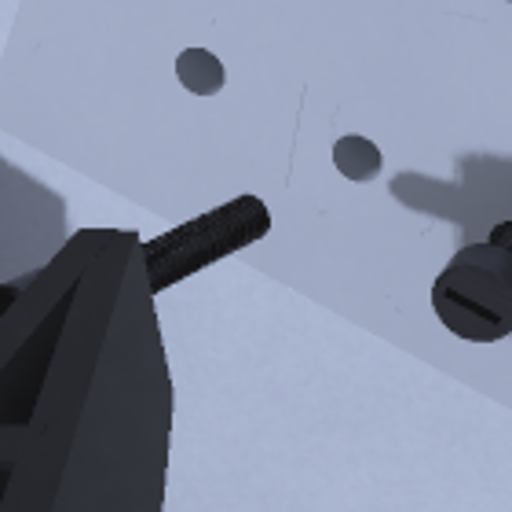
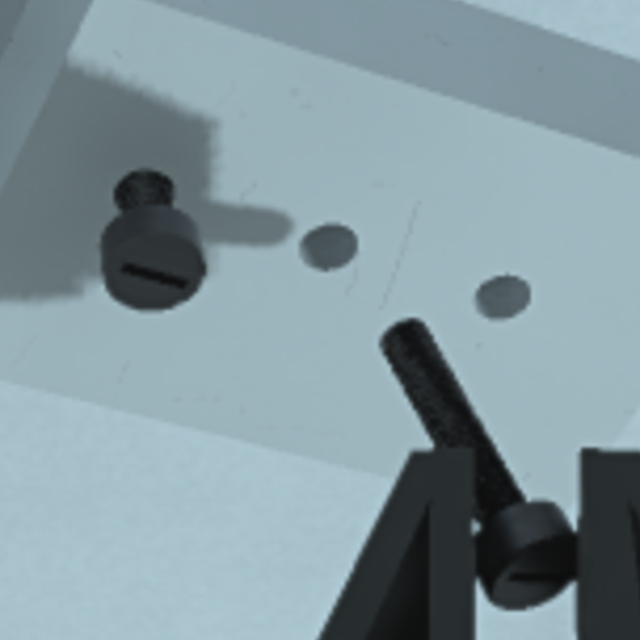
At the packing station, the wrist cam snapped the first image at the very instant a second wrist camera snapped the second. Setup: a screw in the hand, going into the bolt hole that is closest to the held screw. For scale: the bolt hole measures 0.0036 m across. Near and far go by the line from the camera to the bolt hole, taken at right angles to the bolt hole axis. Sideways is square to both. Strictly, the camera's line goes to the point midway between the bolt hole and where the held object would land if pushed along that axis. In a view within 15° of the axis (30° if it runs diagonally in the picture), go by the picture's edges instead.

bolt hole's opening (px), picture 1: (357, 158)
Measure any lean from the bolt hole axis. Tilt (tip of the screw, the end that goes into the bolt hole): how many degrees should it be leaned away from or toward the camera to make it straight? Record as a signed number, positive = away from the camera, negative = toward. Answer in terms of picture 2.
9°
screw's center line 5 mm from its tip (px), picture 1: (194, 245)
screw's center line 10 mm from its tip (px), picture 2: (474, 463)
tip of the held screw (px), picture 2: (402, 335)
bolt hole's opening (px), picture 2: (328, 247)
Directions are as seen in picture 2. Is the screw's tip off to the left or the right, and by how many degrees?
The left, 12°
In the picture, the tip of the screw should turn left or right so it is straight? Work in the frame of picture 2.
right
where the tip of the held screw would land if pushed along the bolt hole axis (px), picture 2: (379, 244)
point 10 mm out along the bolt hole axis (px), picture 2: (353, 358)
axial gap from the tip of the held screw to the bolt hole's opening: 8 mm
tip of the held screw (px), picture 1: (253, 215)
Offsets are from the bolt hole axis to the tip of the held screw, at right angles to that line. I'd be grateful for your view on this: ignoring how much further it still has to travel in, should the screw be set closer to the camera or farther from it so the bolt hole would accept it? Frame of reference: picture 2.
closer
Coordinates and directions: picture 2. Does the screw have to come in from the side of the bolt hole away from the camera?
Yes
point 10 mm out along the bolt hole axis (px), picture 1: (286, 235)
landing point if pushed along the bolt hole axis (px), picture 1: (314, 152)
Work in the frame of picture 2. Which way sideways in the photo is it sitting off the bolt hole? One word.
right
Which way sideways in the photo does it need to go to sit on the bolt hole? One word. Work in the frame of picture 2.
left
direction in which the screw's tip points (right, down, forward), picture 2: [-0.37, -0.64, 0.67]
